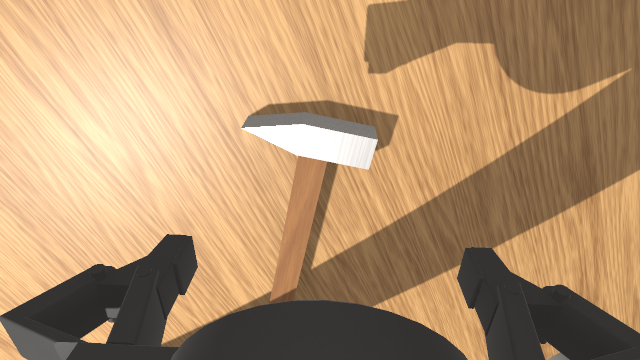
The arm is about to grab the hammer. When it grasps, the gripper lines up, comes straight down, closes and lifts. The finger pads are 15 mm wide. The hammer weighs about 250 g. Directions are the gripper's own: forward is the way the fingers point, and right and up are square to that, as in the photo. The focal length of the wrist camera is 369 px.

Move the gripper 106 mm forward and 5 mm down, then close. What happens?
It's held firmly, and lifts cleanly.

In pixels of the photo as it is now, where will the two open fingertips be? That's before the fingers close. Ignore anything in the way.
[252, 146] and [410, 152]

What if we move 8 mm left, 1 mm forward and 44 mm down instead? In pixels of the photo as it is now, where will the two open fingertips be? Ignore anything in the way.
[193, 326] and [421, 337]

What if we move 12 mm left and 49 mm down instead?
[185, 333] and [409, 344]

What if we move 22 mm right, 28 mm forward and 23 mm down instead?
[268, 250] and [480, 260]

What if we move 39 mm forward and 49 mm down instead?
[233, 272] and [420, 281]

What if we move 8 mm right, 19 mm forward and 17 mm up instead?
[224, 188] and [476, 197]

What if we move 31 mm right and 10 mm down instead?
[278, 275] and [537, 286]

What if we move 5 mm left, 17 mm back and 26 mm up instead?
[147, 222] and [478, 236]
